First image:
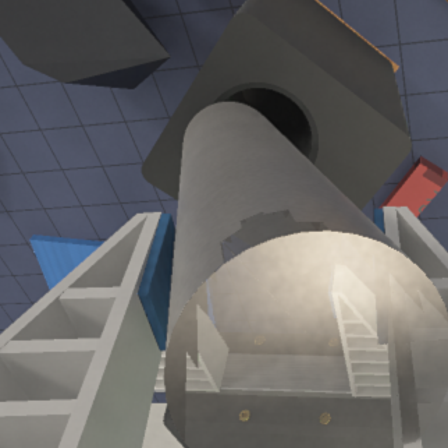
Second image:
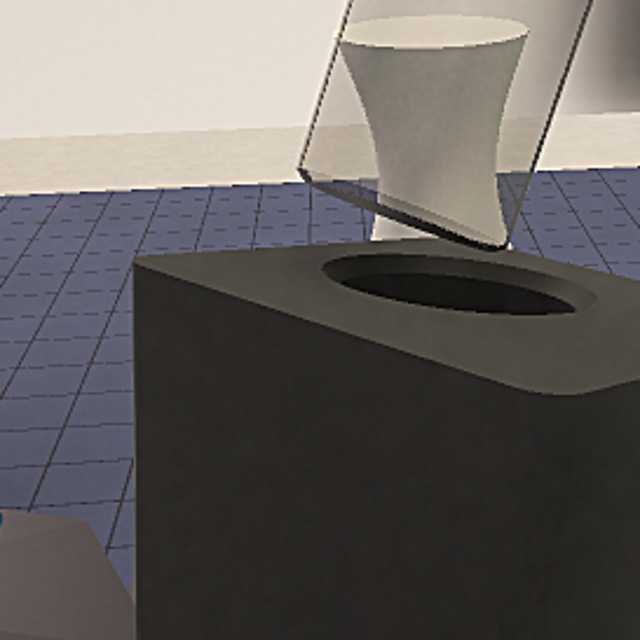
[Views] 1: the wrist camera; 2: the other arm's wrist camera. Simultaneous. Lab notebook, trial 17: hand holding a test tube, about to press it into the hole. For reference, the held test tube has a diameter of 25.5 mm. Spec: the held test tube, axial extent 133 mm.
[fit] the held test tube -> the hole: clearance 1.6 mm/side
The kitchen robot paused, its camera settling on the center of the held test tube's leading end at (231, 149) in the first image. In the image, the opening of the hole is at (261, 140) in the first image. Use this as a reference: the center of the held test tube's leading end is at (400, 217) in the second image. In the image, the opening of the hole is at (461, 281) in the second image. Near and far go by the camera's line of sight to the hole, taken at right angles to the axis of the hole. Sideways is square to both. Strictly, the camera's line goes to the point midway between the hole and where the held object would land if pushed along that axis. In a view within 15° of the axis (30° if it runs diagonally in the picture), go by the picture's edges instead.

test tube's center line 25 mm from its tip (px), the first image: (237, 164)

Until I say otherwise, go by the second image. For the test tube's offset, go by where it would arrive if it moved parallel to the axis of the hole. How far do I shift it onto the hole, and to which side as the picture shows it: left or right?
7.7 mm to the right

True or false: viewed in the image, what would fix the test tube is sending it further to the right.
True
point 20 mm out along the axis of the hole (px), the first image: (253, 167)
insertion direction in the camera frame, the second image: [-0.12, 0.91, 0.40]

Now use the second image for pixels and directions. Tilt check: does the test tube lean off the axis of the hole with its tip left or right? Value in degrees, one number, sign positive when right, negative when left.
-13

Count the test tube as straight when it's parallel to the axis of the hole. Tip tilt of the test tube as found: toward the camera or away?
As found, the tip is tilted 11° toward the camera.

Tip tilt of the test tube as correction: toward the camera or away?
As correction, the tip should be tilted 11° away from the camera.
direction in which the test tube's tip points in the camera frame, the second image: [-0.34, 0.92, 0.19]
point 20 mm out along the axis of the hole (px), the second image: (479, 101)
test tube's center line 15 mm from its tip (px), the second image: (443, 88)
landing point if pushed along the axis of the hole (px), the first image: (234, 141)
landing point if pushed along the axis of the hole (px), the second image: (396, 274)
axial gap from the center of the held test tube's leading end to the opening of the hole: 6.5 mm
